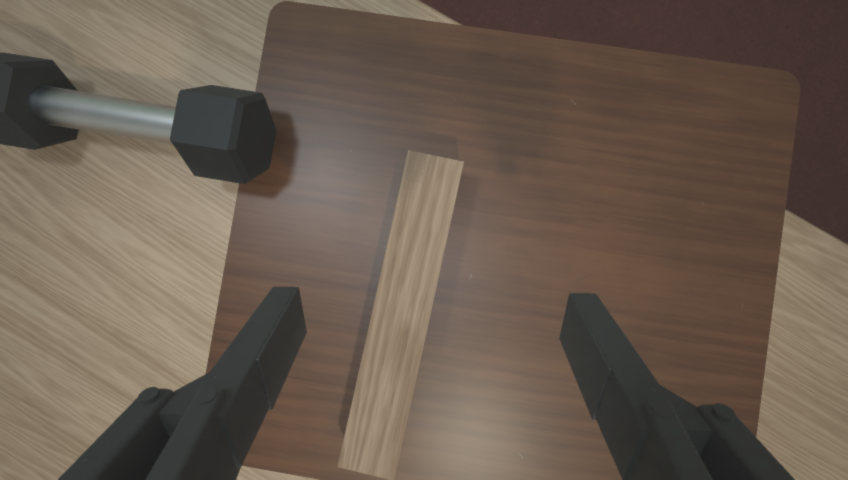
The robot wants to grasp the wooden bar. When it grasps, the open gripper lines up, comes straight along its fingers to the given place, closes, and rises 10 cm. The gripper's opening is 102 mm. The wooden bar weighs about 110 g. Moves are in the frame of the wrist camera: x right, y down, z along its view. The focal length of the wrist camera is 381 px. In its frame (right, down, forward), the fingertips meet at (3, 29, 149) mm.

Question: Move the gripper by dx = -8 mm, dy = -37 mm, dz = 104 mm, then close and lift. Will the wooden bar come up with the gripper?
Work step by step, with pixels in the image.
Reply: Open fingertips: (340, 226) and (494, 229)
Their height above the table: 10 mm
Way in: clear.
The fingers overlap it by 27 mm from their tips.
Width at the pads: 41 mm
Once gripped, the pads press on it head-on.
Weight: about 110 g
Center of mass: (403, 309)
The pads can hold that.
Answer: Yes.
